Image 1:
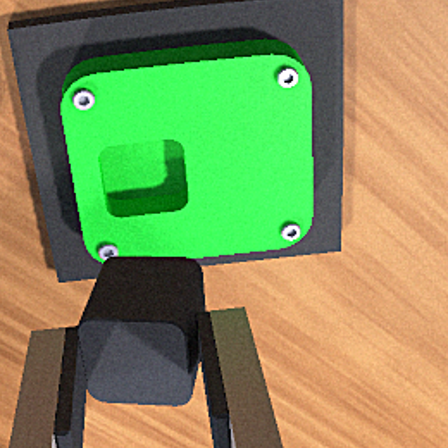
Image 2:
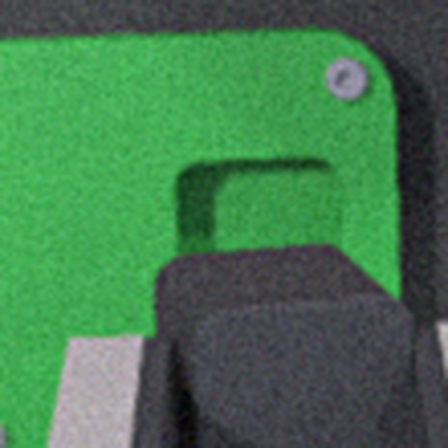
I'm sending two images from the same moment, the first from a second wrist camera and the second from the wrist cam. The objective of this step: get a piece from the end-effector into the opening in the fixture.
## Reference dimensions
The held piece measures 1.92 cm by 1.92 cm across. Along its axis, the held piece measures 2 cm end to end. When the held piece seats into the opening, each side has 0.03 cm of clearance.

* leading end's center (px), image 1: (155, 297)
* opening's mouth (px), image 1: (144, 179)
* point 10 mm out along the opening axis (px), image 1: (146, 202)
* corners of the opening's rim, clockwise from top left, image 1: (96, 147), (183, 137), (190, 209), (107, 219)
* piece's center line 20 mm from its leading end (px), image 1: (134, 364)
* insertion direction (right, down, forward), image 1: [-0.04, -0.65, 0.76]
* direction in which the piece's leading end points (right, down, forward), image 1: [0.20, -0.60, 0.77]
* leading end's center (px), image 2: (255, 345)
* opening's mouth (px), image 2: (258, 241)
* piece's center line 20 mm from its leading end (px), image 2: (307, 411)
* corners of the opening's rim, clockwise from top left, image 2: (171, 161), (339, 155), (344, 319), (179, 326)
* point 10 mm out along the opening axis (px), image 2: (258, 256)
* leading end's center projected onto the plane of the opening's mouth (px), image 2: (259, 257)
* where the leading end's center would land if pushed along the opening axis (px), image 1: (143, 172)
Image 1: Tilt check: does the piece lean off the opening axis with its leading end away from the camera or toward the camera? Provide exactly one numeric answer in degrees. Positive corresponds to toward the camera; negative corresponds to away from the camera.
-4
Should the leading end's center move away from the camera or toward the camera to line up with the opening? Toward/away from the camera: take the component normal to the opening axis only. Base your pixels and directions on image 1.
away
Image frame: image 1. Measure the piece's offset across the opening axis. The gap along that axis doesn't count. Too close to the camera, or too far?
Too close.
